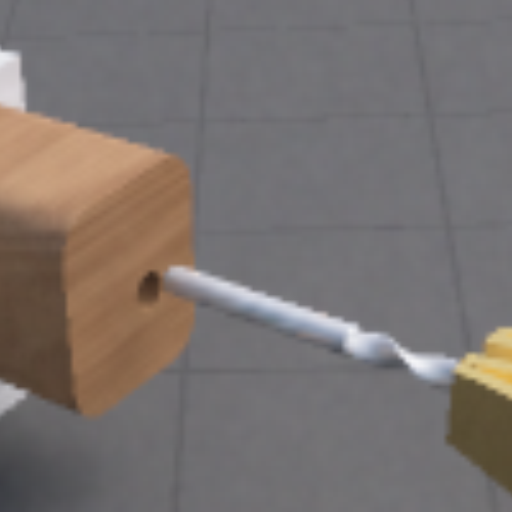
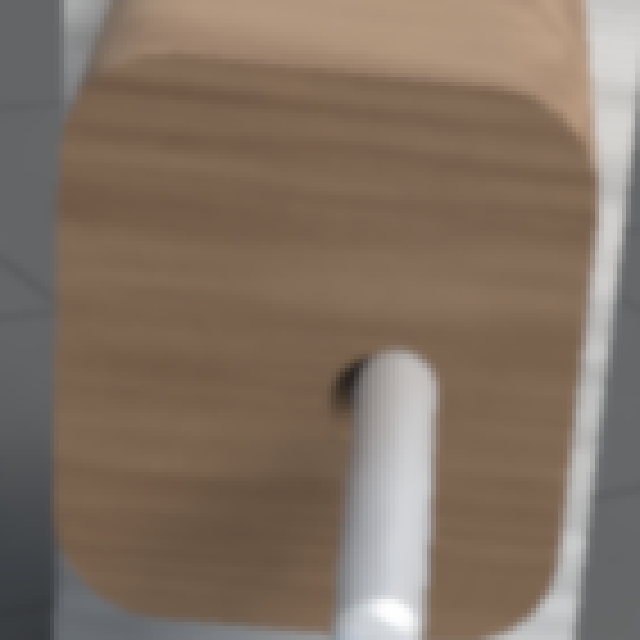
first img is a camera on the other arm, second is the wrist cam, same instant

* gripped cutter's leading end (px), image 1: (170, 278)
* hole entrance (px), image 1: (148, 290)
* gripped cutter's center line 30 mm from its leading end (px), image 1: (396, 356)
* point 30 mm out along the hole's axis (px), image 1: (370, 369)
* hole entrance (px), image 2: (381, 405)
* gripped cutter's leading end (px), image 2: (397, 385)
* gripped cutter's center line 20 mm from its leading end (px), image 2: (380, 590)
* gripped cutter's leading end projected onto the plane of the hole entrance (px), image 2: (398, 361)
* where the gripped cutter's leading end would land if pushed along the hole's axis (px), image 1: (151, 272)
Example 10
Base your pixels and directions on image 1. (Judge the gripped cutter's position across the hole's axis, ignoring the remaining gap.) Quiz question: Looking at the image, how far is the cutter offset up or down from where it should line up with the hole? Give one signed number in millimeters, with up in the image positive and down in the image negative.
+2.1 mm
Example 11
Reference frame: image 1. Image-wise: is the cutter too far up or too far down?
Too far up
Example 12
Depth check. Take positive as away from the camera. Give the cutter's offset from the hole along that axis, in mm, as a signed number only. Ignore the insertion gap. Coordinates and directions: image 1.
-0.8
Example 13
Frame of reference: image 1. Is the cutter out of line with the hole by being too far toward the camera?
Yes
